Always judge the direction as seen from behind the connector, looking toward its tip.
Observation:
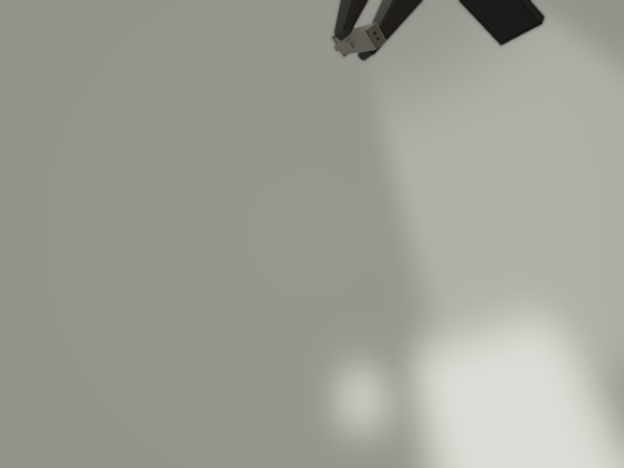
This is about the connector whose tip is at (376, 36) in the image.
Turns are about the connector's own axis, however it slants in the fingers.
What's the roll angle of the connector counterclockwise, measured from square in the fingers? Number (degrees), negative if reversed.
16

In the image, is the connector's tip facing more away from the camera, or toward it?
toward

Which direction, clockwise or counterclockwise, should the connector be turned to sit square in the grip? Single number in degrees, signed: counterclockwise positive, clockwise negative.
-16
